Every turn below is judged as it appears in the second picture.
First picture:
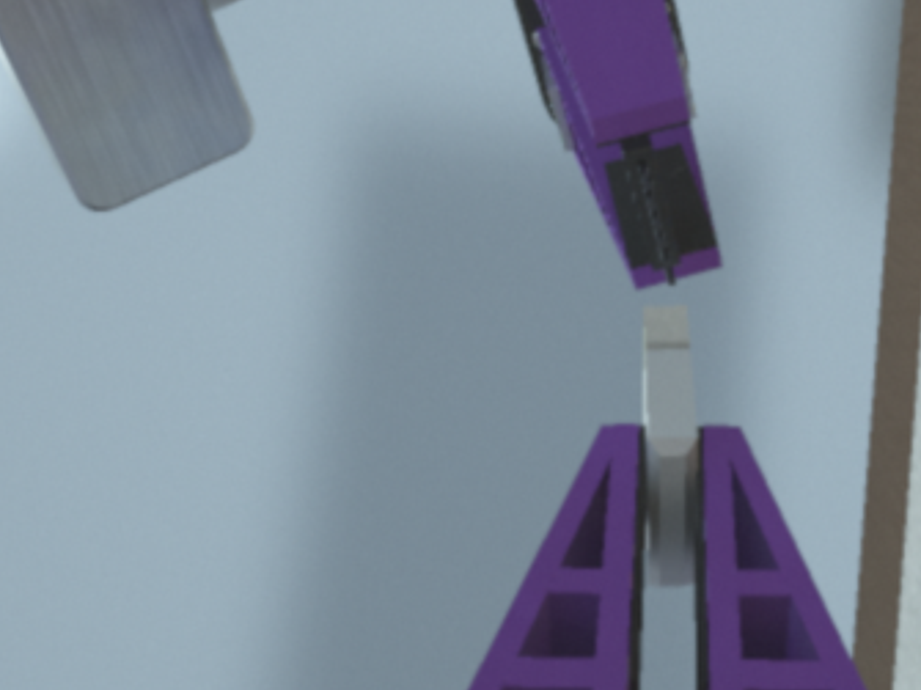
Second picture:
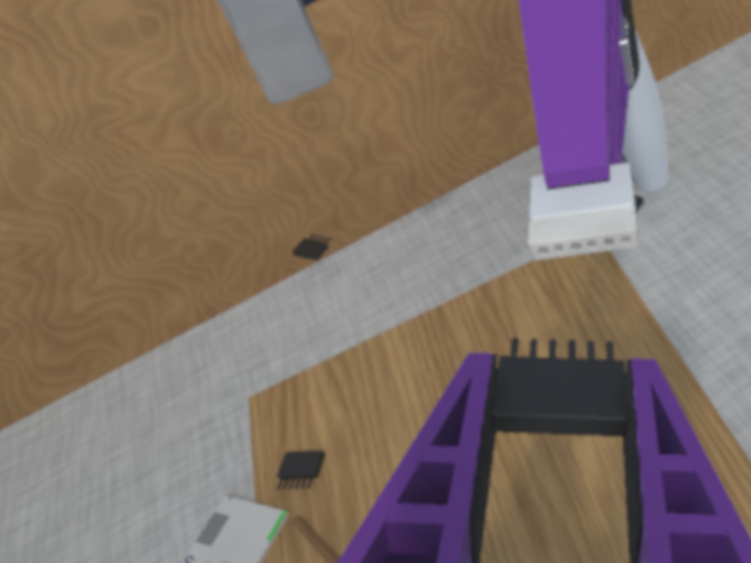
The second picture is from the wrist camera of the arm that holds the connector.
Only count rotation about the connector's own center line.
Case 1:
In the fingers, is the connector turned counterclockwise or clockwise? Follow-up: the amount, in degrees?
0 deg
